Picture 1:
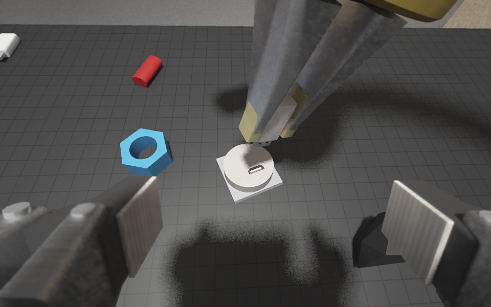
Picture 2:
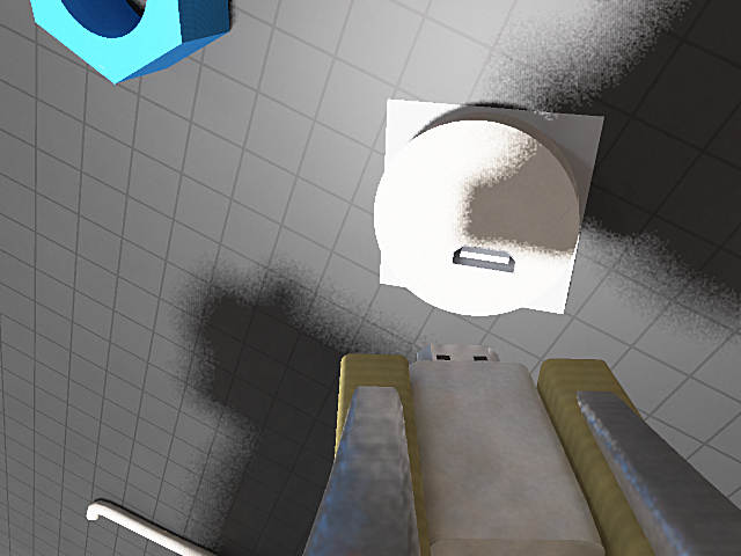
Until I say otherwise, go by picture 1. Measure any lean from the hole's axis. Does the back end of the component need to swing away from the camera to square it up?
No
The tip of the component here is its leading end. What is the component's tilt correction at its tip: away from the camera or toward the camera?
The tip needs 9° away from the camera.
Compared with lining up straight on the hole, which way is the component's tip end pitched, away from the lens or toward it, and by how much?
Toward the lens, 9°
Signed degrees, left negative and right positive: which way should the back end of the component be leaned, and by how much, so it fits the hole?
-16°
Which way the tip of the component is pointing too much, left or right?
It points too much to the left.
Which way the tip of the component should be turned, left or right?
It should be turned to the right.
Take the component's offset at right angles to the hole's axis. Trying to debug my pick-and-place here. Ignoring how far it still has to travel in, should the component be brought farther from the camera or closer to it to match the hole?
Farther
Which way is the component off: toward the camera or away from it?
Toward the camera, 1 mm.
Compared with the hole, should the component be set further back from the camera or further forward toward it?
Further back
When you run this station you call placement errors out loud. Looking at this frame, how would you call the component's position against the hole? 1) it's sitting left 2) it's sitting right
2
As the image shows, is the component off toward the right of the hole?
Yes
